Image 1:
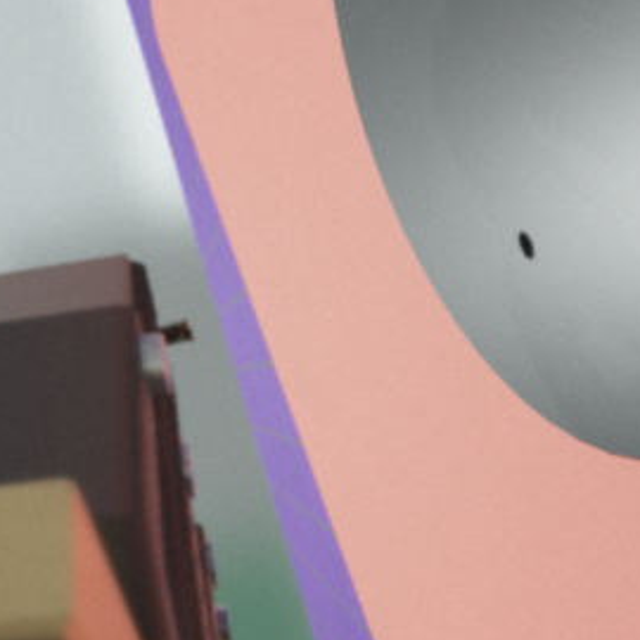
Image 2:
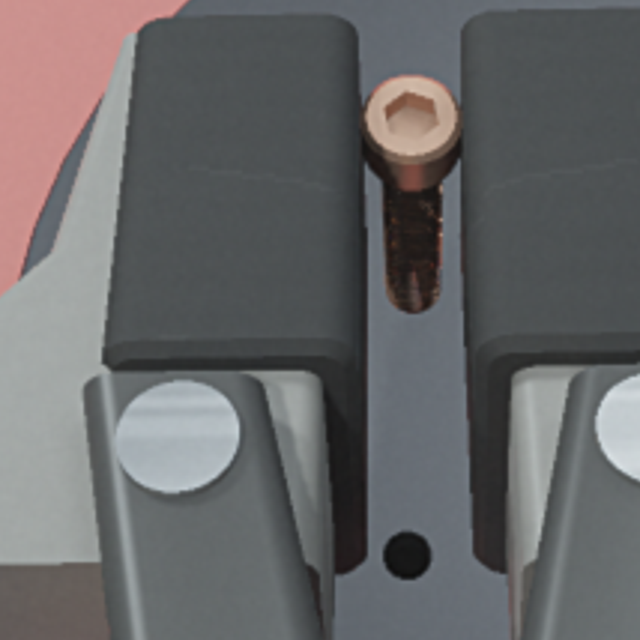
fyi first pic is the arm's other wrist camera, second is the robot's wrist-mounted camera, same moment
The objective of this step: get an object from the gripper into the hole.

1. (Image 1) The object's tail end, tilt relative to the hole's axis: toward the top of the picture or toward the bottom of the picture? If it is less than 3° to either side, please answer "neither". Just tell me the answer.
neither

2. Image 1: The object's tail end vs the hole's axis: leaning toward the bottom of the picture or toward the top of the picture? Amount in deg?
0°
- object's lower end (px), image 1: (190, 329)
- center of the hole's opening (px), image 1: (526, 245)
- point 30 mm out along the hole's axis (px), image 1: (260, 316)
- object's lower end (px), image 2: (413, 289)
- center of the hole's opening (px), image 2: (407, 555)
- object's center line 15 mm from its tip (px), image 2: (411, 140)
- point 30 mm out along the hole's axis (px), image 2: (400, 358)
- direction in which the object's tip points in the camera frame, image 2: [0.02, 0.64, 0.77]
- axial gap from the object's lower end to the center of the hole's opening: 37.9 mm
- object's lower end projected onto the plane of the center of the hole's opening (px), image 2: (419, 552)
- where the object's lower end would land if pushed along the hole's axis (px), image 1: (526, 239)
